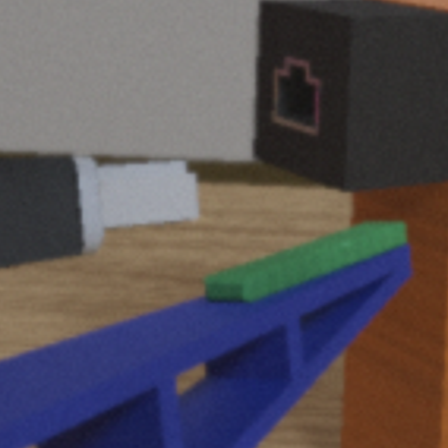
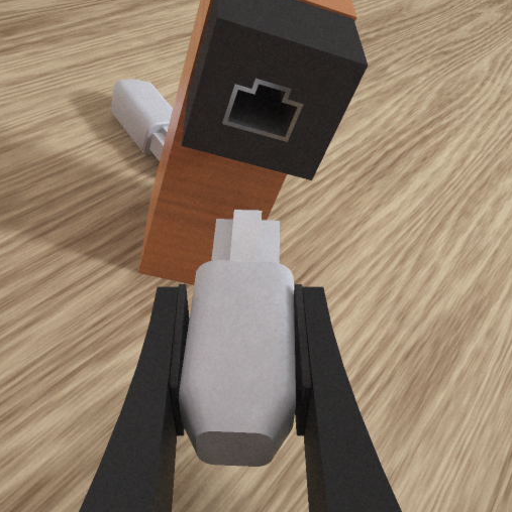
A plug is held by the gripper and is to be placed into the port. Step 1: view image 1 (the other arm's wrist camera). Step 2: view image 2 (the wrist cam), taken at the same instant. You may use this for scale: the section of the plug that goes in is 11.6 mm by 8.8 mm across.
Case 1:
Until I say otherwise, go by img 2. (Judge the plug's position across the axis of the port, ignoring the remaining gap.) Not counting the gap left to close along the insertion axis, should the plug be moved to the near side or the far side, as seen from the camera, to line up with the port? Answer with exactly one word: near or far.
near

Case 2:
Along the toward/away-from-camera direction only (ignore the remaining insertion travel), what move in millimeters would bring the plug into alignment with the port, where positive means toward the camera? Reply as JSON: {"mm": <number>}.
{"mm": 13.2}

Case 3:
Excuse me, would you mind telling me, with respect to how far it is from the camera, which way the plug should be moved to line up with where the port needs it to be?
Nearer the camera

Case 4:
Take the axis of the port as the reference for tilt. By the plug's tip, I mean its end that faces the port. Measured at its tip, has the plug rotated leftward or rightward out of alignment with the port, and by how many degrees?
Rightward, 3°

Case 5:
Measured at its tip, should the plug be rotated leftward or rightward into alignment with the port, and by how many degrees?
Leftward, 3°

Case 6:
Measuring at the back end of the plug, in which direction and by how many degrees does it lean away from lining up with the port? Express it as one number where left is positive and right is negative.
+3°

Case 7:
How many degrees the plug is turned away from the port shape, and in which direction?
17° counterclockwise

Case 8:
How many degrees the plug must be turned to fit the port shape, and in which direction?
17° clockwise

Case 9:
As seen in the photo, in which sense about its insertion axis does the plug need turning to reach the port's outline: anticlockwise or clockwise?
clockwise

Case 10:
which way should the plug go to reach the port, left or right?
right

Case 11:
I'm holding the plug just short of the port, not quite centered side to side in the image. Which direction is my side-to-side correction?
Rightward.
